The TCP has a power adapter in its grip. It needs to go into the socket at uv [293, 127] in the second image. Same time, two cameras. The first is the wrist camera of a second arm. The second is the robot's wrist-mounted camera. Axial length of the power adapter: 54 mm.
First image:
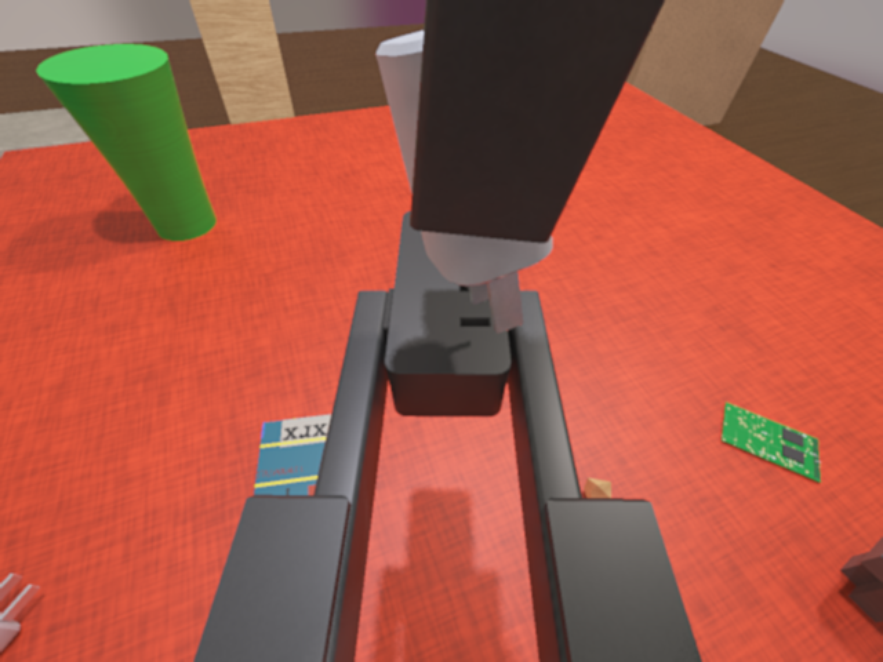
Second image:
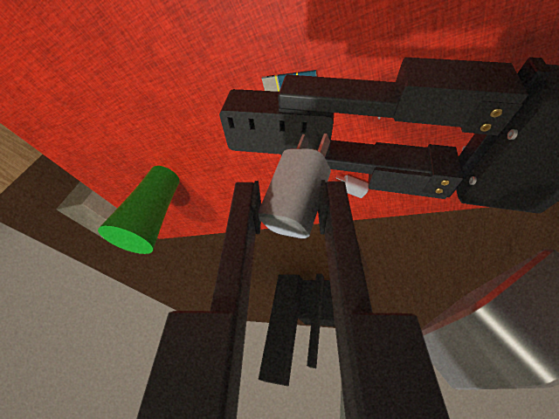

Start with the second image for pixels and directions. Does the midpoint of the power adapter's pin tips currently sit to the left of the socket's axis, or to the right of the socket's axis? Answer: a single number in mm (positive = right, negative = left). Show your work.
Tip at (316, 137), socket at (293, 127)
Gap along the axis ≈ 12.1 mm
Pushed straight in, it lands at (318, 123)
Its miss has a component of 24.1 px right
Scale that way ≈ 1.76 px/mm
Offset = 24.1 / 1.76 = 13.7 mm
Answer: 13.7
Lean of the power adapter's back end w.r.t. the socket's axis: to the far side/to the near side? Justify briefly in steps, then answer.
If it were straight, the power adapter would be seen about 40° from end-on
It's seen about 53° from end-on
Its back end leans 53 - 40 = 13° to the far side, so its tip points to the near side
Answer: Far side
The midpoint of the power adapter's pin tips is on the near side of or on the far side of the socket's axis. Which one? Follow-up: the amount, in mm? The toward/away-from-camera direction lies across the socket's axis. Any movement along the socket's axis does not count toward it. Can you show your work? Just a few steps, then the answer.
The second image: tip at (316, 137), socket at (293, 127)
The first image: tip at (496, 313), socket at (474, 304)
Let g be the gap along the axis, d the offset away from the second image's camera, and s the offset to the right in the second image
s ≈ 13.7 mm
In the second image it looks 2.9 mm out along the axis: 0.63 g + 0.78 d - 0.05 s = 2.9
In the first image it looks 5.1 mm across the axis (right is positive): -1.0 d = 5.1
Solving: g = 12.0 mm, d = -5.1 mm
Answer: Near side, 5.1 mm
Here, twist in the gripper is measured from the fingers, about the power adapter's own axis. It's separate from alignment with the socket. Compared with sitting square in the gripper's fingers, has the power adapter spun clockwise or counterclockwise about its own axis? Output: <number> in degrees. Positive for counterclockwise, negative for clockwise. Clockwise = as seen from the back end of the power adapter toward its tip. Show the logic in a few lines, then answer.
Across its tip, its midline runs from (304, 137) to (328, 137)
Square in the fingers, that would run from (303, 134) to (329, 140)
So it's rolled about 25° counterclockwise
Answer: 25
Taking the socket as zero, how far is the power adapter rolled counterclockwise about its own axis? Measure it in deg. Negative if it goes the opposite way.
22
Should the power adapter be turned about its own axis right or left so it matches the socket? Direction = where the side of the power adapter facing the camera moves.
Right
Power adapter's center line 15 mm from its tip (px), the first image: (487, 255)
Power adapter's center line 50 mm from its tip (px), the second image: (285, 220)
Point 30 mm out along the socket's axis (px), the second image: (285, 164)
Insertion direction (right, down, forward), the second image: [0.16, -0.82, 0.55]
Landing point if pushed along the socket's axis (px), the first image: (491, 345)
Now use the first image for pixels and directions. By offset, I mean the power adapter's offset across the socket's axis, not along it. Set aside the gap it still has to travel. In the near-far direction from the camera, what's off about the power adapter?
It's too near the camera.
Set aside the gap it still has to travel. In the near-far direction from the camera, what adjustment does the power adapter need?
Move it farther from the camera.
